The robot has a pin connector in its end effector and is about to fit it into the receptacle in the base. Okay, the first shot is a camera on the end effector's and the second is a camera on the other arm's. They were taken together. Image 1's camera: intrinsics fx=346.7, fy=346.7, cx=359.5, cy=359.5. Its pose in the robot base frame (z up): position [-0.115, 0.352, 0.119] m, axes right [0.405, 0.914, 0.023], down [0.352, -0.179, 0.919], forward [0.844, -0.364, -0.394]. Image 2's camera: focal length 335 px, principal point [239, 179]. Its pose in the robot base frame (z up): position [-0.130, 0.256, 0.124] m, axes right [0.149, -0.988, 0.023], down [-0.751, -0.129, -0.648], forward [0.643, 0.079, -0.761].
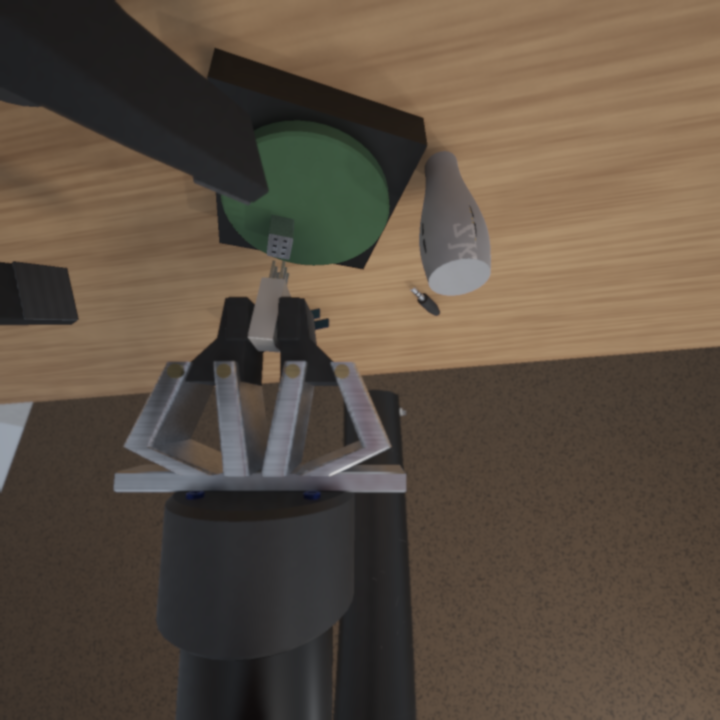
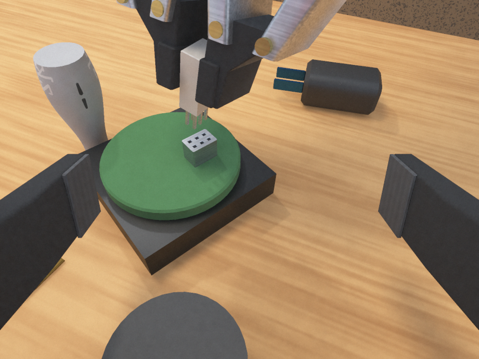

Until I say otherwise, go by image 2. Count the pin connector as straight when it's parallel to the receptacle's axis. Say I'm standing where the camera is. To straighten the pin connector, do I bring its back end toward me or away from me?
Away
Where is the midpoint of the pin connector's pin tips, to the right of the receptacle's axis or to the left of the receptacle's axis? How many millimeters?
0.6 mm left
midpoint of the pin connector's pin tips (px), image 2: [196, 121]
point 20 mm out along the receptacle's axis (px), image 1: [275, 292]
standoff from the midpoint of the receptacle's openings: 8.9 mm
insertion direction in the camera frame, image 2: [-0.02, 0.65, 0.76]
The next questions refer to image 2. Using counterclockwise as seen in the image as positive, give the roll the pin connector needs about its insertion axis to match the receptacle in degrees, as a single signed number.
-18
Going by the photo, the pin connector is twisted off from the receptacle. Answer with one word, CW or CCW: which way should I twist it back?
CW
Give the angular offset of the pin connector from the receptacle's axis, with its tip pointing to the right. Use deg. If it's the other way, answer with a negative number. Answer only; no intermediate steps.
-8
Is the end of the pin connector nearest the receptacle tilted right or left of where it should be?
left
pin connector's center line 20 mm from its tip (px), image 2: [199, 77]
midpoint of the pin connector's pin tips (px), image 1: [281, 267]
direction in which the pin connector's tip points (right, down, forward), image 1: [0.10, -0.93, 0.34]
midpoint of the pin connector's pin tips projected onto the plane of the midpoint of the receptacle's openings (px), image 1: [282, 248]
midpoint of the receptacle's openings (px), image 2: [199, 140]
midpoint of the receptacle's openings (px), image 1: [279, 247]
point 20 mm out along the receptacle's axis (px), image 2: [195, 99]
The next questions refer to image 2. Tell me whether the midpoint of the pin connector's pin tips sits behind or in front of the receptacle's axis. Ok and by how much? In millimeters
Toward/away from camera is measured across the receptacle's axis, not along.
1.1 mm behind
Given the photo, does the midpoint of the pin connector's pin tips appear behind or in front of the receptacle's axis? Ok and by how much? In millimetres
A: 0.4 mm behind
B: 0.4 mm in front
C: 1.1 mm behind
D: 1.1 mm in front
C
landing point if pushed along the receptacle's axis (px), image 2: [197, 138]
